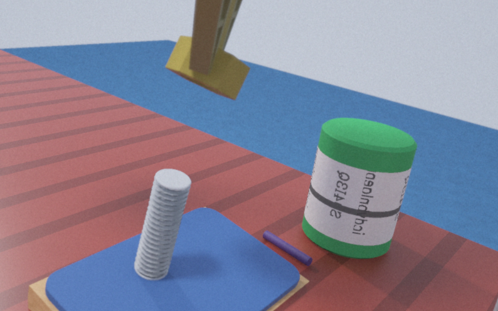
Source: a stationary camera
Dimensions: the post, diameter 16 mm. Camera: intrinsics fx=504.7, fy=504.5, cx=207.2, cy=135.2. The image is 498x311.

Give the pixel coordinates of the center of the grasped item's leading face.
(199, 84)

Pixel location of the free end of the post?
(173, 178)

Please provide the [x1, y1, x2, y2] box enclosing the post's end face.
[156, 168, 190, 187]

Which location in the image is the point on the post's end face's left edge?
(156, 173)

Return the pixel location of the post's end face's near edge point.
(171, 186)

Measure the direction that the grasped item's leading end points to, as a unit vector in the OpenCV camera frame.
[-0.43, 0.90, 0.02]

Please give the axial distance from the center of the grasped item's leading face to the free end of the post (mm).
43.3 mm

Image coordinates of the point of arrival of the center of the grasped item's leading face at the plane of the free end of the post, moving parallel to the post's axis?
(175, 179)

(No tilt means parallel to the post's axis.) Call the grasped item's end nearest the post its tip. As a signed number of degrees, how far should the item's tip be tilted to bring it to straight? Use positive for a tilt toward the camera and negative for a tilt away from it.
-23°

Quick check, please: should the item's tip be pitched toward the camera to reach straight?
No

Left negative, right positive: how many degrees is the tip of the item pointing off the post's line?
-11°

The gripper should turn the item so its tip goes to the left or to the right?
So the tip goes to the right.

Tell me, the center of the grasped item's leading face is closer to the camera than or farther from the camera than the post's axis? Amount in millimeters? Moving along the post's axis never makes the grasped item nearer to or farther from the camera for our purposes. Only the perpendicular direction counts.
closer, 0.9 mm

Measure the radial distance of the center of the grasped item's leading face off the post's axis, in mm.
1.4 mm
